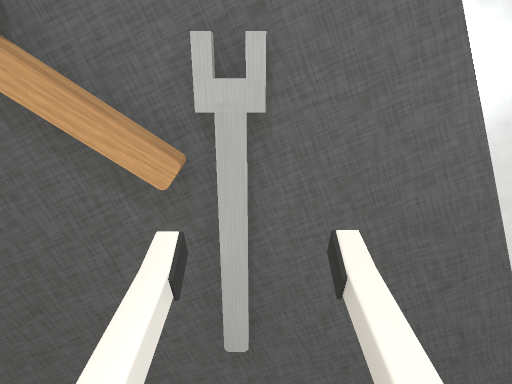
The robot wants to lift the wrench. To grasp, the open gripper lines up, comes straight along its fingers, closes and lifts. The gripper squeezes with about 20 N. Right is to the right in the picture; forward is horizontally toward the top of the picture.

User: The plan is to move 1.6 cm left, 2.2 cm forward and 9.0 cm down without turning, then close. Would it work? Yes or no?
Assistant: No

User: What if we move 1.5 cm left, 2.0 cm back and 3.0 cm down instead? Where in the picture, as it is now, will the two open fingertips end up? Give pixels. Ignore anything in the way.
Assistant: [171, 249] and [284, 248]

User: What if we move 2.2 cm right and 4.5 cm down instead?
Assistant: [245, 199] and [353, 199]

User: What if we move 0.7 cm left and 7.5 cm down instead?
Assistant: [198, 181] and [290, 180]

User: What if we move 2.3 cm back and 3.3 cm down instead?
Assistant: [202, 249] and [312, 249]

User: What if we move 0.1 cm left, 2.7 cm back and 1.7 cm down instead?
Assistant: [195, 275] and [315, 274]

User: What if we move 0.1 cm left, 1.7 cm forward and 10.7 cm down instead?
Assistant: [214, 142] and [297, 141]

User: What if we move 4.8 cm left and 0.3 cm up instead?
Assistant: [60, 245] and [205, 244]

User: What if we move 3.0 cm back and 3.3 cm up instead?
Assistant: [173, 370] and [341, 369]
